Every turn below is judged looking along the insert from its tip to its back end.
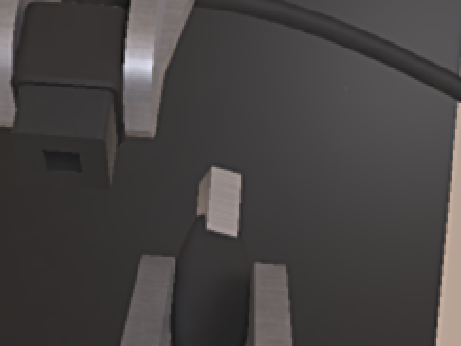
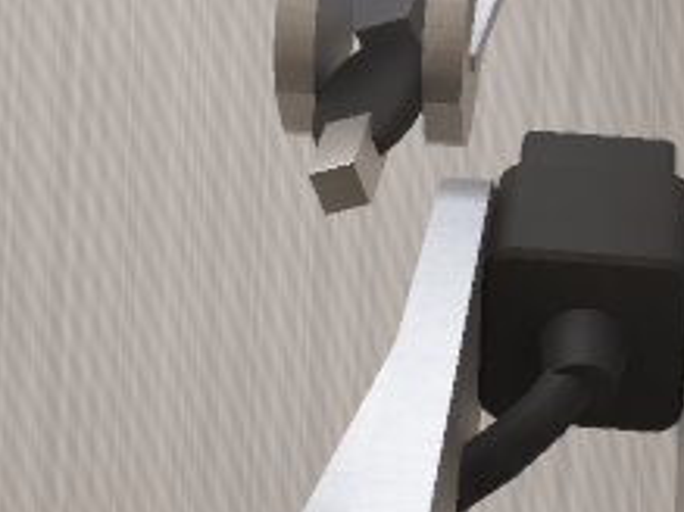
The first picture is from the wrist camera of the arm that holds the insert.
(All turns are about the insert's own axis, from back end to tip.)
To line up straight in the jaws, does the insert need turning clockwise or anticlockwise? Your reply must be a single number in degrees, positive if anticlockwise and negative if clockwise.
-20.3

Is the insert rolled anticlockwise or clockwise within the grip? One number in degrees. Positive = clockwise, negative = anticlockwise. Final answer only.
-20.3
